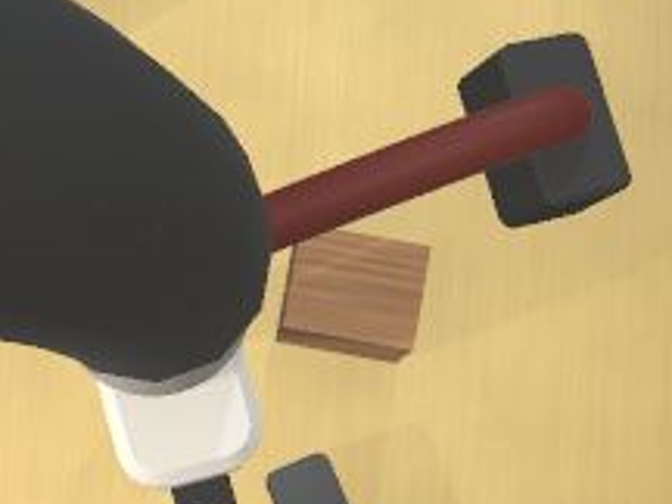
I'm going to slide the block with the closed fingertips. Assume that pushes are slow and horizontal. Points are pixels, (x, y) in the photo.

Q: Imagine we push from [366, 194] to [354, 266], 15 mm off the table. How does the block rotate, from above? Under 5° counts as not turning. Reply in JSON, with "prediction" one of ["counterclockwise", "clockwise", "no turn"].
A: {"prediction": "no turn"}
